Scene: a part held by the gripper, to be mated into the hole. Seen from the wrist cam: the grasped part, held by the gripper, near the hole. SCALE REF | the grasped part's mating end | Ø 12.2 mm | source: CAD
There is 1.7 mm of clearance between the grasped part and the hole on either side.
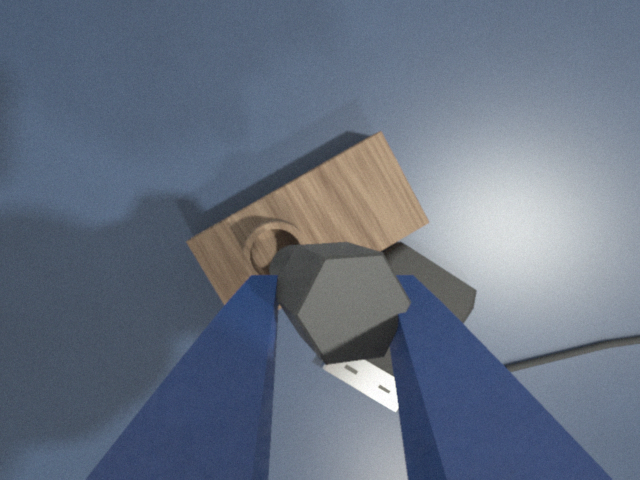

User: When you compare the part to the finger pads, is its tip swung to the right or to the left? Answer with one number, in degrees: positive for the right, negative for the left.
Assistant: -16
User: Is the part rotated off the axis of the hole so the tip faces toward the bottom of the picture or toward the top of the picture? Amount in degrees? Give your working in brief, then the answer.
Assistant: Tip at [293, 269]
30 mm back along its center line: [331, 293]
If it were straight, that would be at [301, 295]
The difference has a component of 0.8 px toward the top of the picture
At about 5.15 px/mm, that's 0.8 / 5.15 = 0.2 mm
Its back end leans asin(0.2 / 30) = 0° that way
So: 0 deg
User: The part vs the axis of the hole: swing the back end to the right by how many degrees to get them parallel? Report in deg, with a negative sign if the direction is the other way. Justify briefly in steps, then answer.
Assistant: Tip at [293, 269]
30 mm back along its center line: [331, 293]
If it were straight, that would be at [301, 295]
The difference has a component of 30.6 px to the right
At about 5.22 px/mm, that's 30.6 / 5.22 = 5.9 mm
Its back end leans asin(5.9 / 30) = 11° that way, so its tip points to the left
So: -11
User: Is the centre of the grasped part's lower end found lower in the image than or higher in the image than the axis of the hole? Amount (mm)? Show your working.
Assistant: Tip at [293, 269], hole at [276, 255]
Gap along the axis ≈ 22.3 mm
Pushed straight in, it lands at [289, 256]
Its miss has a component of 1.5 px toward the bottom of the picture
Scale that way ≈ 3.35 px/mm
Offset = 1.5 / 3.35 = 0.4 mm
So: 0.4 mm lower
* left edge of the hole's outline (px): [249, 255]
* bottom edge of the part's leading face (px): [293, 293]
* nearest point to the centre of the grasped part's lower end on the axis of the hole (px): [277, 267]
